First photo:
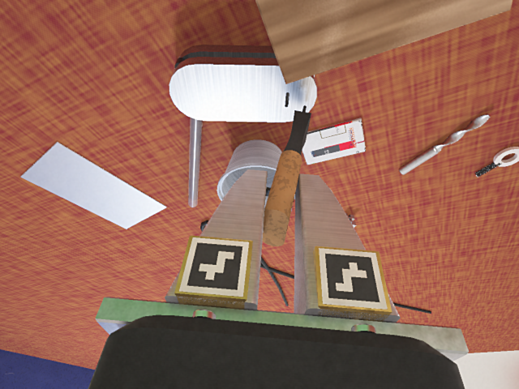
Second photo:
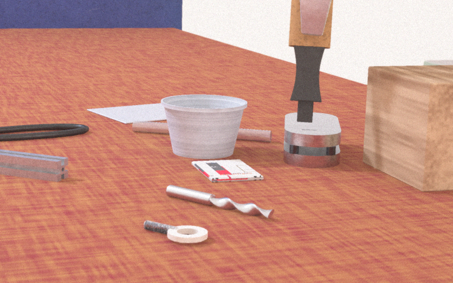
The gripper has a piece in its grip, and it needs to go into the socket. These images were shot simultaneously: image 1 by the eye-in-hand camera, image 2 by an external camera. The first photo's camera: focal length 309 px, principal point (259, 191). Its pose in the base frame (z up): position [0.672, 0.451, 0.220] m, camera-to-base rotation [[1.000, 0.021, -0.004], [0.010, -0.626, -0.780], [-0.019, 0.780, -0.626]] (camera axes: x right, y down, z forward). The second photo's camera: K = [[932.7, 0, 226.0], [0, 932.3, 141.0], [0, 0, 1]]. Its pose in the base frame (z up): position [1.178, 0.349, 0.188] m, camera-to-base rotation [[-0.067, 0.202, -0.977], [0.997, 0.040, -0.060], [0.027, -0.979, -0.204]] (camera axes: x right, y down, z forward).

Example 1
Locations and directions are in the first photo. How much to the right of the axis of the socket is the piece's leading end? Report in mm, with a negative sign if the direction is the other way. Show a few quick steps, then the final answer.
Tip at (303, 112), socket at (287, 100)
Gap along the axis ≈ 5.5 mm
Pushed straight in, it lands at (303, 105)
Its miss has a component of 15.5 px to the right
Scale that way ≈ 2.09 px/mm
Offset = 15.5 / 2.09 = 7.4 mm
Answer: +7.4

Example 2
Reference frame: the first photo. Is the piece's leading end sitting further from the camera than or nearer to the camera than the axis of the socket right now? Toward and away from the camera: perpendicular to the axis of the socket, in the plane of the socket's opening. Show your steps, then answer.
The first photo: tip at (303, 112), socket at (287, 100)
The second photo: tip at (304, 122), socket at (309, 129)
Let g be the gap along the axis, d the offset away from the first photo's camera, and s the offset to the right in the first photo
s ≈ 7.4 mm
In the first photo it looks 6.4 mm out along the axis: 0.57 g + 0.82 d - 0.03 s = 6.4
In the second photo it looks 3.9 mm out along the axis: 0.98 g - 0.04 d - 0.18 s = 3.9
Solving: g = 5.5 mm, d = 4.2 mm
Answer: further

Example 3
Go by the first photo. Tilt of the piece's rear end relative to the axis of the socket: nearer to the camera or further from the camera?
nearer

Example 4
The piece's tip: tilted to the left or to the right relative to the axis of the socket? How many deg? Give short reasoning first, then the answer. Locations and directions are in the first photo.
Tip at (303, 112)
50 mm back along its center line: (284, 190)
If it were straight, that would be at (313, 195)
The difference has a component of 28.8 px to the left
At about 2.7 px/mm, that's 28.8 / 2.7 = 10.7 mm
Its rear end leans asin(10.7 / 50) = 12° that way, so its tip points to the right
Answer: right, 12°
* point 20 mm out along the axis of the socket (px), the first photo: (288, 127)
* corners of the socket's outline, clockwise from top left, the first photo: (285, 92), (289, 92), (288, 107), (284, 107)
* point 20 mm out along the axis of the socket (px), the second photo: (310, 93)
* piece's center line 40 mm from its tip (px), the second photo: (309, 46)
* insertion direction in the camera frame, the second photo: [-0.03, 0.98, 0.20]
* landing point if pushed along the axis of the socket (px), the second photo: (304, 132)

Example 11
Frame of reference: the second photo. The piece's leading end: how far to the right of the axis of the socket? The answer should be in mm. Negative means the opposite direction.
-2.7
